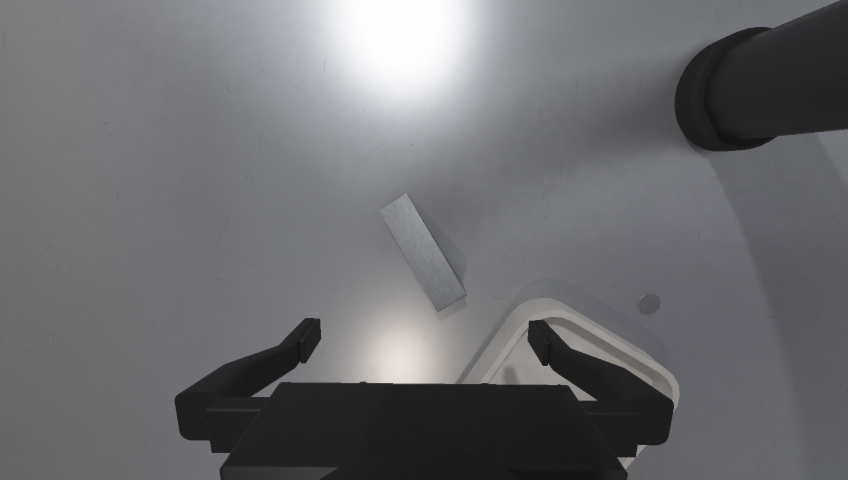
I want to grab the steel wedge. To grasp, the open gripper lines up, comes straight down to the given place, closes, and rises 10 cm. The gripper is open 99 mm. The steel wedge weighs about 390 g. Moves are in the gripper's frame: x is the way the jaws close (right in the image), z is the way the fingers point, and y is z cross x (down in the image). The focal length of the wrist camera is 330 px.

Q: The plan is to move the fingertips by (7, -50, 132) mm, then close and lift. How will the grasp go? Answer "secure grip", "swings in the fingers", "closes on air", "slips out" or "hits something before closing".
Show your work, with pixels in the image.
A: Open fingertips: (374, 201) and (492, 201)
Their height above the table: 15 mm
Way in: clear.
Between the pads: nothing. They close 8 mm short of it.
Answer: closes on air

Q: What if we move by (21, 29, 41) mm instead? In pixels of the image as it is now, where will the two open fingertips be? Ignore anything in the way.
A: (378, 342) and (539, 343)

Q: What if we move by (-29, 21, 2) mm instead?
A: (266, 366) and (465, 368)

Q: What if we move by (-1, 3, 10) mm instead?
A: (325, 326) and (519, 327)

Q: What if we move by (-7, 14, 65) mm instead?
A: (342, 302) and (487, 303)

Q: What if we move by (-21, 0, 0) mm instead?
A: (277, 328) and (484, 329)

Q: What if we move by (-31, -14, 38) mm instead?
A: (287, 275) and (457, 276)

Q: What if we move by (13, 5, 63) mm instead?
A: (369, 292) and (518, 293)
